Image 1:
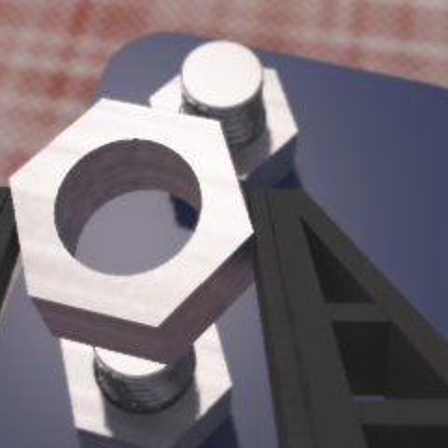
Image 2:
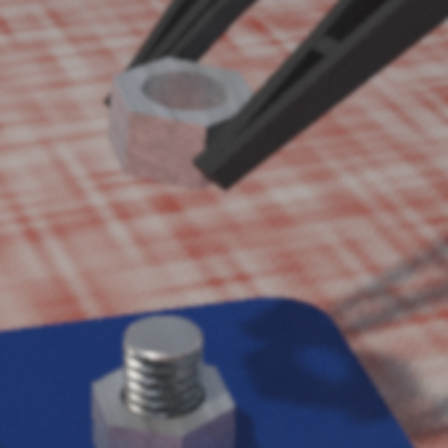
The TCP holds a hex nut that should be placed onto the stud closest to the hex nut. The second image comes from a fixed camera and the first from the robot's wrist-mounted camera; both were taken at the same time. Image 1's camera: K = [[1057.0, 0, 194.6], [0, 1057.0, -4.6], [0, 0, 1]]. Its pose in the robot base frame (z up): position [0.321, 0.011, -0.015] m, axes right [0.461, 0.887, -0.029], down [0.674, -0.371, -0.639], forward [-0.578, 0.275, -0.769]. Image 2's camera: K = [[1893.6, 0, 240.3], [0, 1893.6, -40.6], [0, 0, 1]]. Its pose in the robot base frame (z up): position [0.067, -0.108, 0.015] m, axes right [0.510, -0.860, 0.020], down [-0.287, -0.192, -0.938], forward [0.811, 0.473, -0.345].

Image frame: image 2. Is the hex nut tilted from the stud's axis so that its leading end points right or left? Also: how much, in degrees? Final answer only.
4.2 degrees left
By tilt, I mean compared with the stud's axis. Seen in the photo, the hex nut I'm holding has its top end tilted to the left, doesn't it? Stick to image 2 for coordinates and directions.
No
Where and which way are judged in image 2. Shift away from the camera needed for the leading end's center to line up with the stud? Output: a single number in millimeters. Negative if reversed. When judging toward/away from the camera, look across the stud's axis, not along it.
-4.2
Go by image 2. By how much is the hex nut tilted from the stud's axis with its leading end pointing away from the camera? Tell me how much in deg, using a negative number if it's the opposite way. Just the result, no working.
1.8
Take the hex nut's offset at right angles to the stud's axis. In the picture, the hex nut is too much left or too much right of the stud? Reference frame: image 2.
Too much right
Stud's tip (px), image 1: (138, 328)
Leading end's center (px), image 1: (143, 252)
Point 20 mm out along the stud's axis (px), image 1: (125, 250)
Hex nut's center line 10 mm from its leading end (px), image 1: (128, 205)
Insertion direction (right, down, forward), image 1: [0.03, 0.64, 0.77]
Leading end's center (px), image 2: (180, 153)
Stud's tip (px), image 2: (163, 334)
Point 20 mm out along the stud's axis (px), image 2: (164, 214)
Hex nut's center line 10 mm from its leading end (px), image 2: (186, 91)
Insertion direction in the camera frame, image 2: [-0.02, 0.94, 0.35]
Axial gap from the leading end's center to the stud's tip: 27.7 mm
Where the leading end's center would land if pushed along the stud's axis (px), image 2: (178, 320)
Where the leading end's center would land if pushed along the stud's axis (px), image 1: (159, 362)
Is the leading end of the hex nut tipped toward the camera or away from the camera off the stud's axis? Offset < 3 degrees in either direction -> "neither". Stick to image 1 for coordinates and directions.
neither
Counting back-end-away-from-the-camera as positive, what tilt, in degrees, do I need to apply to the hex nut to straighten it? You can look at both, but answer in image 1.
2.1 degrees
